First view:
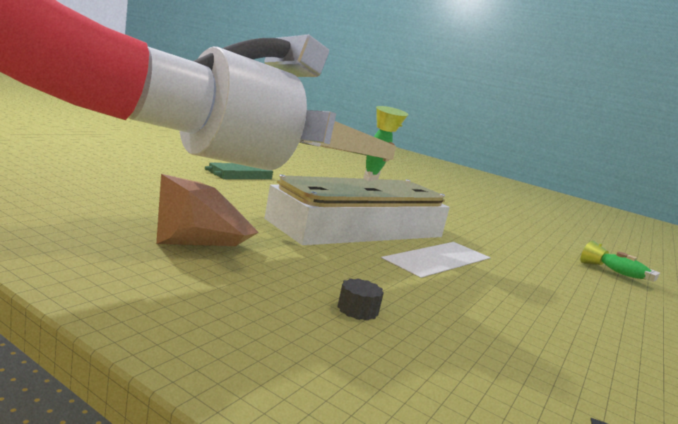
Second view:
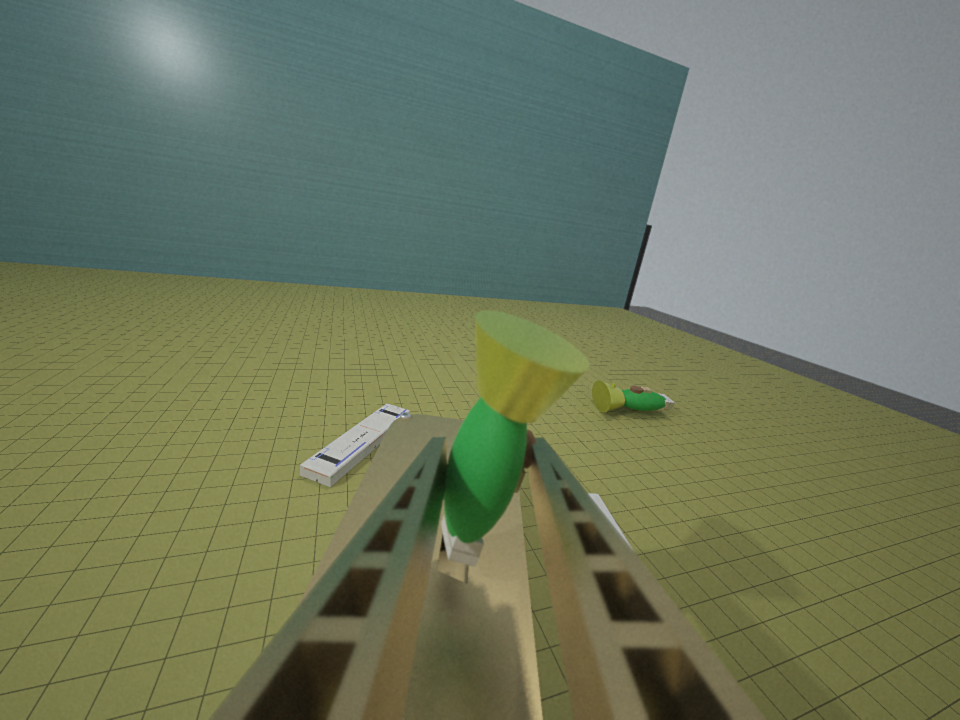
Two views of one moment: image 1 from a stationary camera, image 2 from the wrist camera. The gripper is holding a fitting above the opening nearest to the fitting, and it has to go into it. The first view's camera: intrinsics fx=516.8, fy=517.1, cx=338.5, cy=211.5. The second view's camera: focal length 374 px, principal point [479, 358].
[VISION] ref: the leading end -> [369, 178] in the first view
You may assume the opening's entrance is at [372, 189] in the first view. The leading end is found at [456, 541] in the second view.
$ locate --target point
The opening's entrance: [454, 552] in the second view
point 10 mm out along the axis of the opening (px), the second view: [458, 528]
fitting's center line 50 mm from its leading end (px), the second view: [508, 395]
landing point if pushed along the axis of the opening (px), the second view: [452, 567]
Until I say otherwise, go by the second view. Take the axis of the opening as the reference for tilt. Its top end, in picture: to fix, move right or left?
left
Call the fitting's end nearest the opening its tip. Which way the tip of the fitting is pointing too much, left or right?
It points too much to the left.
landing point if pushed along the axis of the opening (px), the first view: [367, 189]
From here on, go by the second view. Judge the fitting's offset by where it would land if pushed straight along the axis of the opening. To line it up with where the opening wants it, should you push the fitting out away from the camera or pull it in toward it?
Push out
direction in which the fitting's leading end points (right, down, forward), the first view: [-0.28, 0.89, 0.37]
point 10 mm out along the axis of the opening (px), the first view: [374, 179]
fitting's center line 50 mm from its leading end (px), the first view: [386, 128]
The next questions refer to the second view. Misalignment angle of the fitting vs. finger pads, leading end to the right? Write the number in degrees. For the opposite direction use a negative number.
-17
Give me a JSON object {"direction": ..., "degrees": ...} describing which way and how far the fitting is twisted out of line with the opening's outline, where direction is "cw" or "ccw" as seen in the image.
{"direction": "ccw", "degrees": 17}
